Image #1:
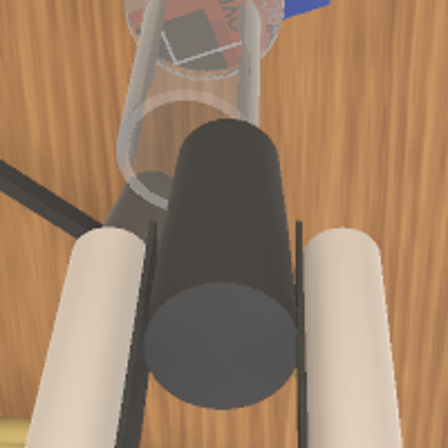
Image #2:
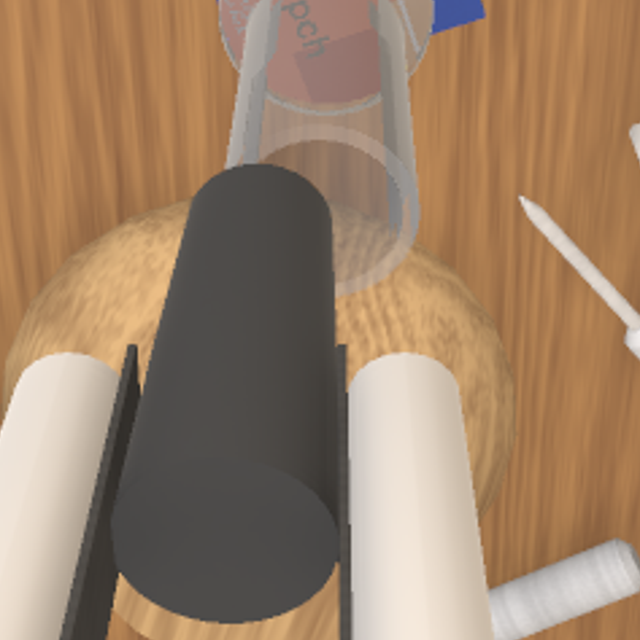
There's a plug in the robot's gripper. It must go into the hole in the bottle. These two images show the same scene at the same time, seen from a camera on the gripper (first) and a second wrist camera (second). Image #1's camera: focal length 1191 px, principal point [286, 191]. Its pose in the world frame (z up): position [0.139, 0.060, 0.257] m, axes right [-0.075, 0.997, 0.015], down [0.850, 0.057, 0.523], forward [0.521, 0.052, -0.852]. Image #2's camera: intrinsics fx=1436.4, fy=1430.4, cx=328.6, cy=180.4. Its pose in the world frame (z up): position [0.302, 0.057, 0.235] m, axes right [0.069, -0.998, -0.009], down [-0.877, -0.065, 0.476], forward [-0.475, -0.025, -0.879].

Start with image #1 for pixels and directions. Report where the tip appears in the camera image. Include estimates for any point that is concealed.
[228, 164]
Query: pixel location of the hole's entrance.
[187, 153]
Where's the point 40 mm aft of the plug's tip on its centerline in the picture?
[222, 323]
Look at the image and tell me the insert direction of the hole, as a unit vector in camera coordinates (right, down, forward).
[-0.01, -0.52, 0.85]
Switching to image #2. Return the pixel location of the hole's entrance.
[319, 214]
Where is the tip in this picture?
[260, 225]
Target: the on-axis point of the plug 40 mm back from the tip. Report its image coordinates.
[228, 499]
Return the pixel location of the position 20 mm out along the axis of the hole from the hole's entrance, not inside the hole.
[316, 320]
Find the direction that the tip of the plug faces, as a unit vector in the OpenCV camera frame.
[0.02, -0.52, 0.85]
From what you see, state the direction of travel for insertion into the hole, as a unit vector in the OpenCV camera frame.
[0.01, -0.48, 0.88]
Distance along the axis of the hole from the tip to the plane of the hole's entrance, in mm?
2.9 mm
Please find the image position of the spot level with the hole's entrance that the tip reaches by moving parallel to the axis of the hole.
[261, 211]
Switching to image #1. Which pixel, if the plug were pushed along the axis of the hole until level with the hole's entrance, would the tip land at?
[228, 154]
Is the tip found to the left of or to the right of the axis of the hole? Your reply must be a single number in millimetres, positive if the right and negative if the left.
6.1
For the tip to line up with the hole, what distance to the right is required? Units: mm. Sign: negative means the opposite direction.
-6.1
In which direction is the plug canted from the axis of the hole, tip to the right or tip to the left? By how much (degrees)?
0°
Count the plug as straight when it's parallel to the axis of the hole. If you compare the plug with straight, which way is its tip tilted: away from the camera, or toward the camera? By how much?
Away from the camera, 3 degrees
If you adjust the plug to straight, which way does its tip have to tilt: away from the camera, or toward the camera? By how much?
Toward the camera, 3 degrees
